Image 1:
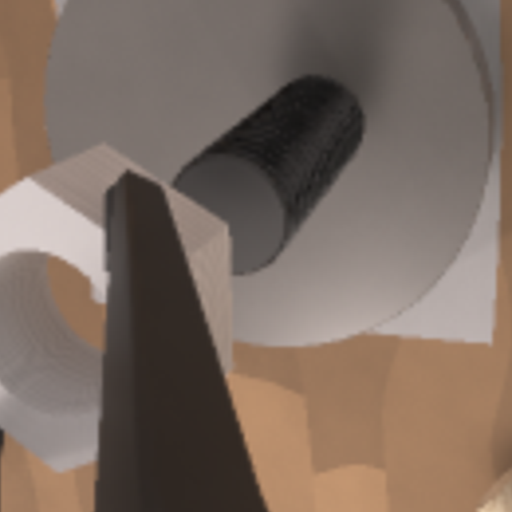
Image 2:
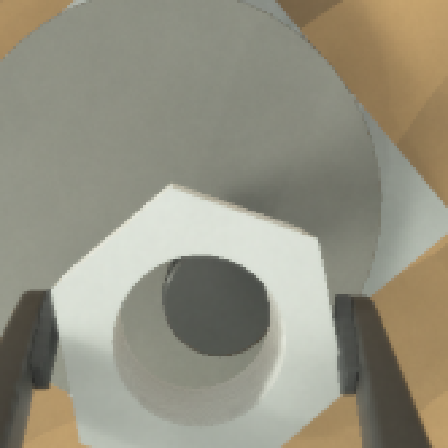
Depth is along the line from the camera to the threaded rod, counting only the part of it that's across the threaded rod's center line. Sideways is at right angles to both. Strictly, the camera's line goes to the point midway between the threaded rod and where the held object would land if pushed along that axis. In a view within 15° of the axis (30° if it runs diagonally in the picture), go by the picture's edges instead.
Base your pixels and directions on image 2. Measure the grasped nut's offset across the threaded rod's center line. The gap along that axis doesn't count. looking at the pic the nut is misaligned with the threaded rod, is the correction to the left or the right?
to the right
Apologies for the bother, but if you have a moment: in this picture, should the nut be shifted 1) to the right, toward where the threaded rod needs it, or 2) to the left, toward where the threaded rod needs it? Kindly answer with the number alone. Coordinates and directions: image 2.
1
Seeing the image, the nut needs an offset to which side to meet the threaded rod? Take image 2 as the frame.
The right
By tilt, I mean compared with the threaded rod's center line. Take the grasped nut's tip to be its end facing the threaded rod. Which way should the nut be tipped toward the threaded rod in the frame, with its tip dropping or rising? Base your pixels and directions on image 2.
rising
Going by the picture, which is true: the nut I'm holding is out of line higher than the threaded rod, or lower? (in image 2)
higher
